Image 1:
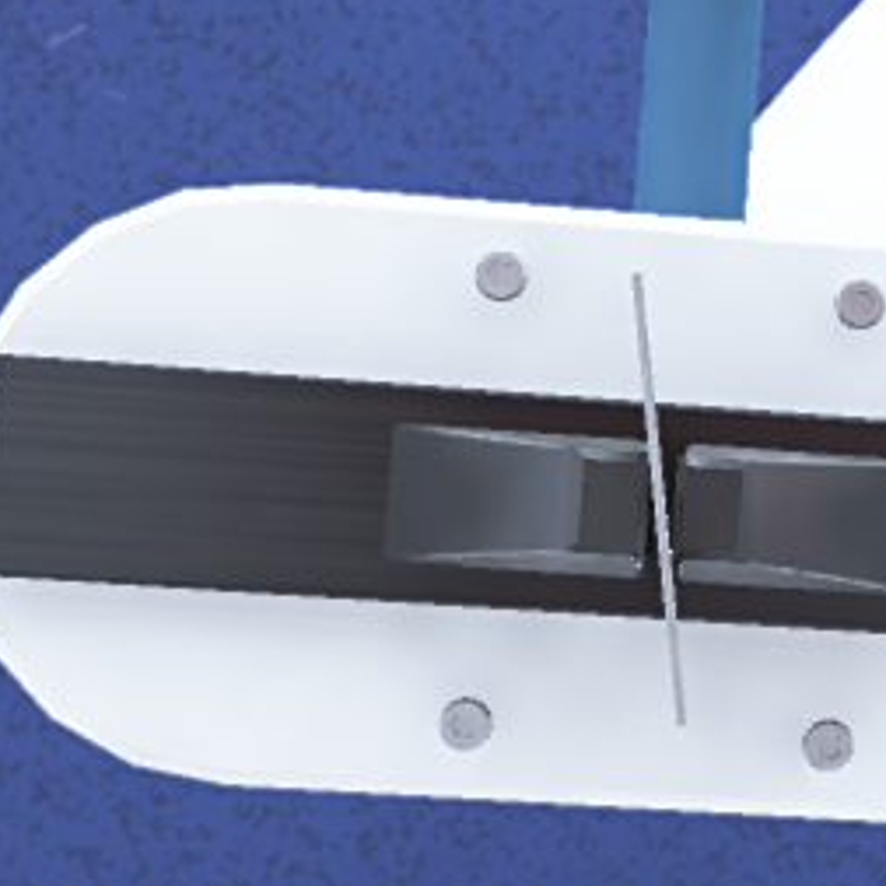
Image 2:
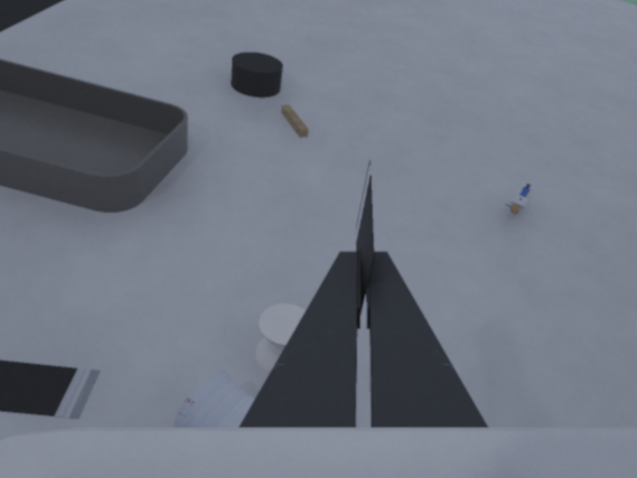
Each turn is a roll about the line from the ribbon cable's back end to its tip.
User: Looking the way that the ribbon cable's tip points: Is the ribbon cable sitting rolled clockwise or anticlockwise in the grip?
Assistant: Clockwise

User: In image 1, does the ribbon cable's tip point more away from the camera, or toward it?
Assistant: Toward
